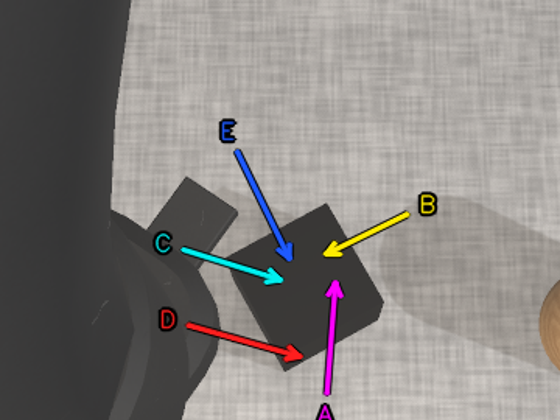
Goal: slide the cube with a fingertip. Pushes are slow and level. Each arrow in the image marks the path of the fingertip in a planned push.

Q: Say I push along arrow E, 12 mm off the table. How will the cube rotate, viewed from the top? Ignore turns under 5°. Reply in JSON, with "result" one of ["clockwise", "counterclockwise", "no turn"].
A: {"result": "no turn"}
